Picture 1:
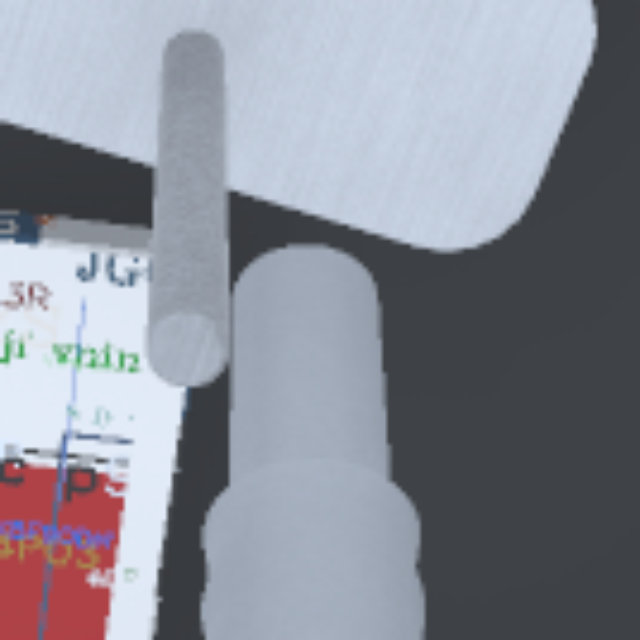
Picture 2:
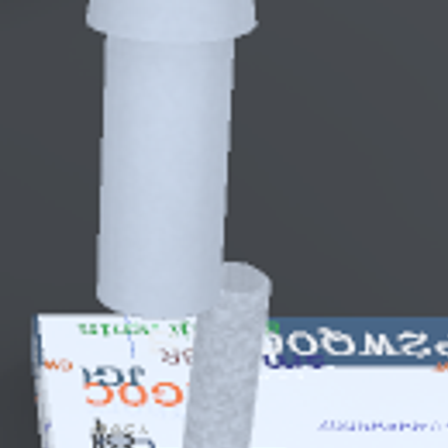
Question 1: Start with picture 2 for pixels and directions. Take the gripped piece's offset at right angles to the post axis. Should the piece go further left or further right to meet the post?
right
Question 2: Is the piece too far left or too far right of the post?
left
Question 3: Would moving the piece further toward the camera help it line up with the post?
No
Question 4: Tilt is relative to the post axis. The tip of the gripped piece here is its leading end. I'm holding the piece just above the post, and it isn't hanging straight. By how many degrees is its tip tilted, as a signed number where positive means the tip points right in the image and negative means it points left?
3°
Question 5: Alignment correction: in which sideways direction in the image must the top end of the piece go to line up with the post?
Right
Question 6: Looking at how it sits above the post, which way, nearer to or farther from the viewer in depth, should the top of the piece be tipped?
Toward the viewer
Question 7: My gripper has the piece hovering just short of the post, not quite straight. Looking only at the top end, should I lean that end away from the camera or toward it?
Toward the camera.
